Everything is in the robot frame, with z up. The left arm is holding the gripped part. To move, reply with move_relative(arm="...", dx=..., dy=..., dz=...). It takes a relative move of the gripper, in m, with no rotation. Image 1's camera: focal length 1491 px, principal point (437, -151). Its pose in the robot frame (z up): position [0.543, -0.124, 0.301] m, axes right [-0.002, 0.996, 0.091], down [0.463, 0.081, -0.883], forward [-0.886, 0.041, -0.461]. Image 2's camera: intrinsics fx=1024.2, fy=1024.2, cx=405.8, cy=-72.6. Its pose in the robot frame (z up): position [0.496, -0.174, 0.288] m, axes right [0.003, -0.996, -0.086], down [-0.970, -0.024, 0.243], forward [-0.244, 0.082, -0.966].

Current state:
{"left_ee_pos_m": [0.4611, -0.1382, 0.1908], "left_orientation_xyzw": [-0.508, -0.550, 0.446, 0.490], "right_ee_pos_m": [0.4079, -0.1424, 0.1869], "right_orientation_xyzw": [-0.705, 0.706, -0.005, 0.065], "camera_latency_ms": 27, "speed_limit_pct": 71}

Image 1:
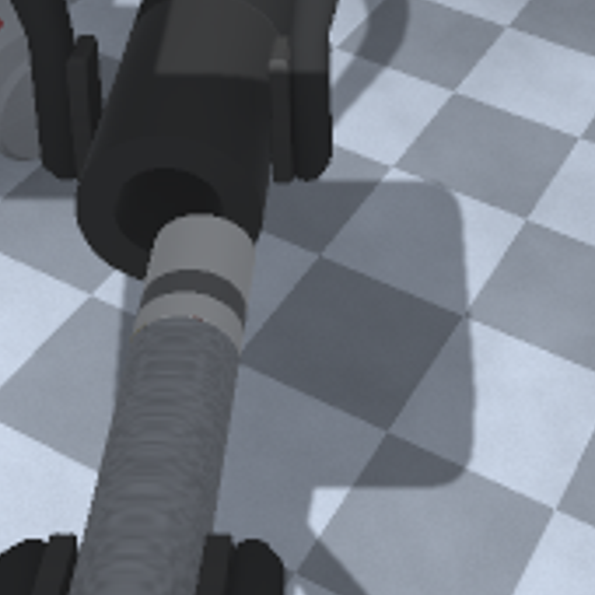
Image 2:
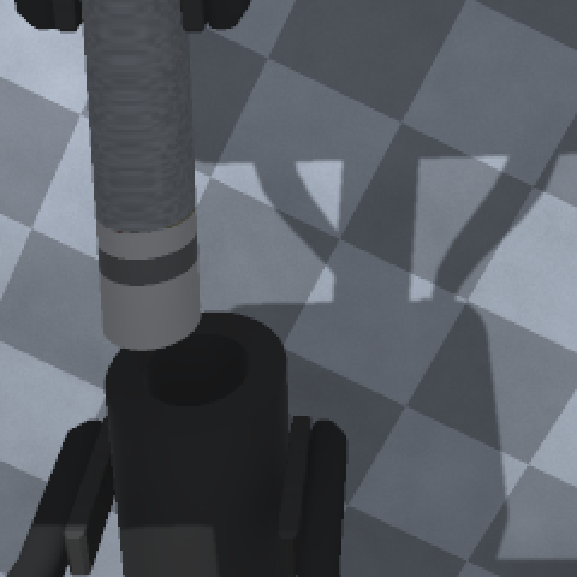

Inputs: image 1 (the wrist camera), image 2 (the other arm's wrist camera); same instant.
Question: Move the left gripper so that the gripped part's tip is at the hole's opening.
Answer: move_relative(arm="left", dx=-0.0058, dy=-0.0046, dz=-0.0005)
